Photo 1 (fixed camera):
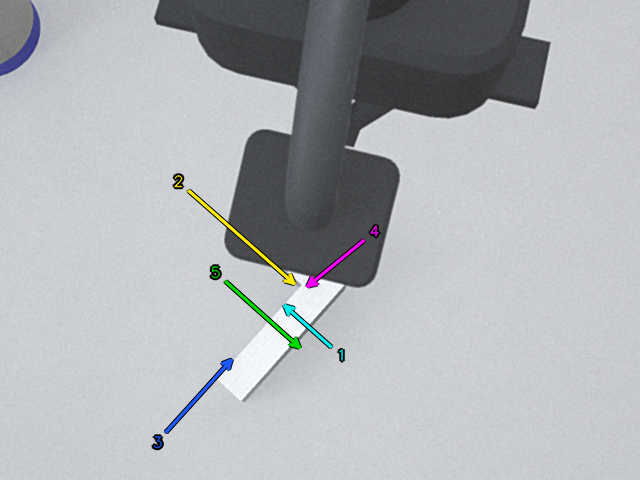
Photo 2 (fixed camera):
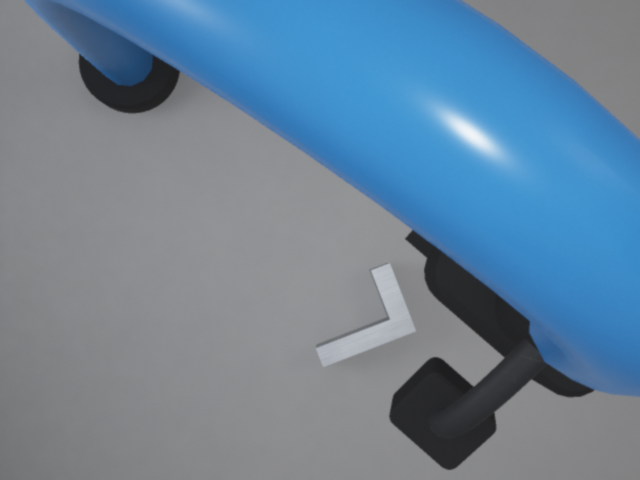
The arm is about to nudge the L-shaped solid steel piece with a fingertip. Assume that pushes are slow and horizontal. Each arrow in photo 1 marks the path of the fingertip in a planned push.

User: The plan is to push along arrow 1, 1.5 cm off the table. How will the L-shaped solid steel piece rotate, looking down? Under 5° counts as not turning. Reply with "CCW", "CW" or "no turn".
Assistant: no turn
